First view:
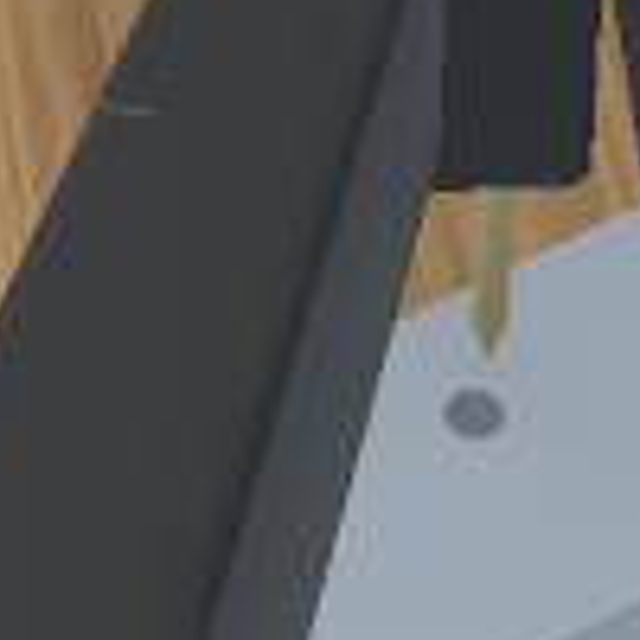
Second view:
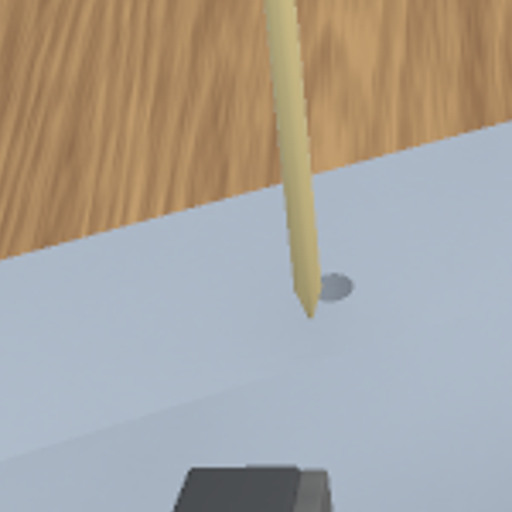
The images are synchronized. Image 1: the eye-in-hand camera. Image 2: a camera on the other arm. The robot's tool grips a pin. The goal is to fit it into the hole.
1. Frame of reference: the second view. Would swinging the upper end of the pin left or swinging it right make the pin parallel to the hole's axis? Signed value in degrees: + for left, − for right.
0
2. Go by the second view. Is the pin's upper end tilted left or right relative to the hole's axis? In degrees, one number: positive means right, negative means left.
0
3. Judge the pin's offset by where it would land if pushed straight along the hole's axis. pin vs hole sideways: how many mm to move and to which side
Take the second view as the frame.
1.8 mm, right
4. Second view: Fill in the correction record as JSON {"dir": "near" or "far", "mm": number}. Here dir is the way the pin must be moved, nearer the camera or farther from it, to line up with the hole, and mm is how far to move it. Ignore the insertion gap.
{"dir": "far", "mm": 3.5}
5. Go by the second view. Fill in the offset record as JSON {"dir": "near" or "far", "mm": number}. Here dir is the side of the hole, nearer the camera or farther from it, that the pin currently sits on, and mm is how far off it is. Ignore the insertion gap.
{"dir": "near", "mm": 3.5}
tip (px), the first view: [487, 355]
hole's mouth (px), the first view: [475, 413]
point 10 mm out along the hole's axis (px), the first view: [481, 300]
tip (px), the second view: [310, 318]
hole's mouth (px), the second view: [331, 287]
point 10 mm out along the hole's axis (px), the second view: [322, 185]
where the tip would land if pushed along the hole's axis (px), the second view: [311, 320]
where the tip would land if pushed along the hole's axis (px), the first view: [486, 356]
